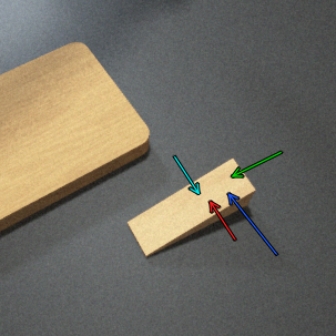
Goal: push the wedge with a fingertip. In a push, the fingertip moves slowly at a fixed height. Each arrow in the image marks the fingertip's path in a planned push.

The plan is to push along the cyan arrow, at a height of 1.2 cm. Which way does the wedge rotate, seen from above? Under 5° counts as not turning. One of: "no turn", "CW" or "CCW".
no turn
